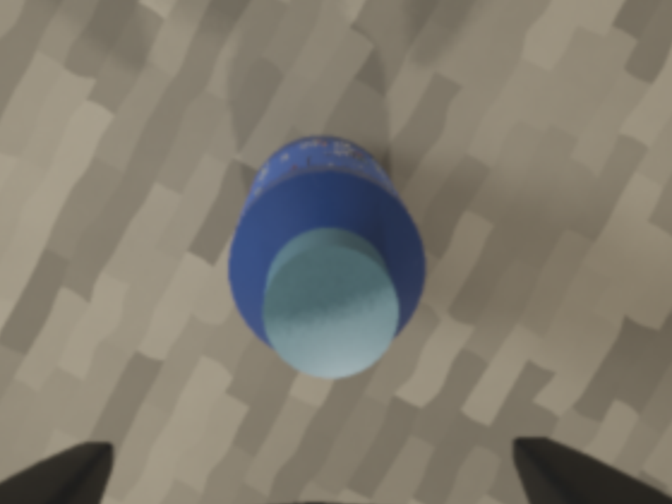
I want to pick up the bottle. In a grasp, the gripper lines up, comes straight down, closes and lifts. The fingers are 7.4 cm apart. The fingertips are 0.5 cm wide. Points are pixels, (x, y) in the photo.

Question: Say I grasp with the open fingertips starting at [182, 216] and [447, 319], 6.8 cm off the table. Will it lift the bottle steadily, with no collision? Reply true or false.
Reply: true
